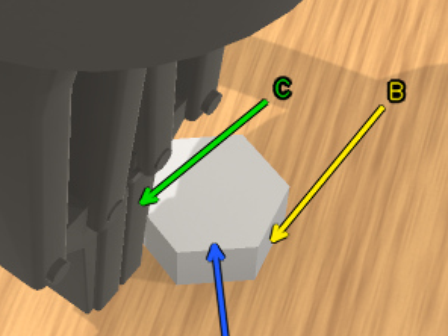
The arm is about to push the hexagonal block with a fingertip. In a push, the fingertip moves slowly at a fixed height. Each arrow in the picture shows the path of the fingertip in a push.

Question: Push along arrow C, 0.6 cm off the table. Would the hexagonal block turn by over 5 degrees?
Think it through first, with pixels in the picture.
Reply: The push goes from (265, 102) to (142, 202).
In the picture, it goes mostly left.
The center of mass is at (209, 209).
The push's line passes above the center of mass.
Pushing left, above the center of mass, turns it counterclockwise.
Answer: Yes.
